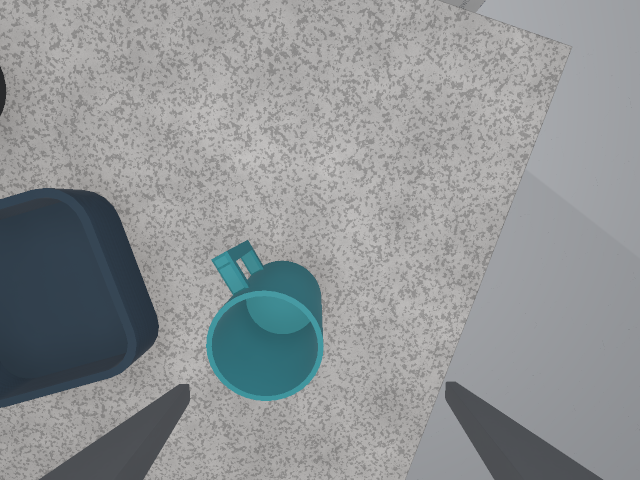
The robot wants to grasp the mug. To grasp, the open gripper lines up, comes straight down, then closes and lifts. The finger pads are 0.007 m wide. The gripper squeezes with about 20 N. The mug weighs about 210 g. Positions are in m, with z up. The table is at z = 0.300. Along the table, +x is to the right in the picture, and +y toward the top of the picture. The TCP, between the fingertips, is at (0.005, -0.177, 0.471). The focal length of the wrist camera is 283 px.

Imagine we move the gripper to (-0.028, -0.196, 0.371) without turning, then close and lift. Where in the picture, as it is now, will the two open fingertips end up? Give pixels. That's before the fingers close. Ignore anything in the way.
(208, 321) and (332, 320)

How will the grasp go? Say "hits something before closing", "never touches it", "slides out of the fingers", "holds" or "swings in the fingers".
holds
